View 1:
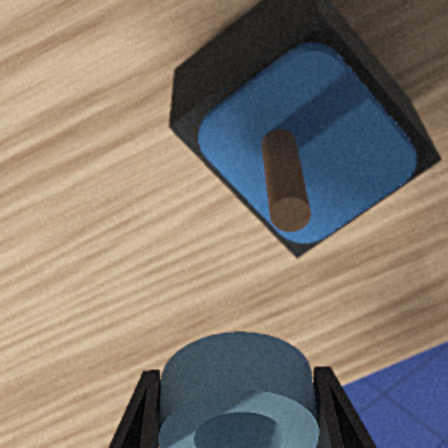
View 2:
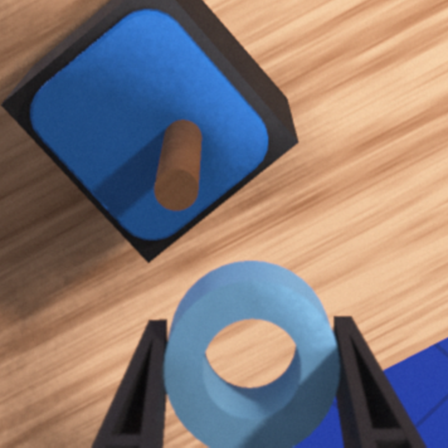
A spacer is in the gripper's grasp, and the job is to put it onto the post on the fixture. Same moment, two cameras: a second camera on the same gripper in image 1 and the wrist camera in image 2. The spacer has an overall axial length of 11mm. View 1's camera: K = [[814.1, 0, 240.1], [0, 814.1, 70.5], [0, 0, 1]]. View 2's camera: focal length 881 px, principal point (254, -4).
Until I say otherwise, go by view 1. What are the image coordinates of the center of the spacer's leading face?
(236, 378)

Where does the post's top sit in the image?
(290, 215)

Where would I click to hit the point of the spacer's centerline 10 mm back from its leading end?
(238, 432)

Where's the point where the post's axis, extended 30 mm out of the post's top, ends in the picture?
(303, 296)

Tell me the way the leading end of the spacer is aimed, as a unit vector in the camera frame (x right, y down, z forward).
[-0.04, -0.57, 0.82]

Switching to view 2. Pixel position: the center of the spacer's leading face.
(250, 341)

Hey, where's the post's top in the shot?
(176, 189)

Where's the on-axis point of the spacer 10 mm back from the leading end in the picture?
(251, 366)

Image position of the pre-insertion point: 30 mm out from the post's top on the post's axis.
(168, 251)

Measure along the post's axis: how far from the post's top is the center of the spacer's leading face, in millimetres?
55.6 mm

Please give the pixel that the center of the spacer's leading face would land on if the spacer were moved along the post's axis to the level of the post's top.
(242, 202)

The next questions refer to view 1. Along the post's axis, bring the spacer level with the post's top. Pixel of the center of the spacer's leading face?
(229, 204)

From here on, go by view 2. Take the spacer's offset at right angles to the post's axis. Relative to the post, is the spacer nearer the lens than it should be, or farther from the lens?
Farther

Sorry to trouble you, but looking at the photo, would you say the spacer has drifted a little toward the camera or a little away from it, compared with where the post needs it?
away

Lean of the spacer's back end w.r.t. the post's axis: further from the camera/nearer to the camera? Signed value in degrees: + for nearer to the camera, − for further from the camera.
+11
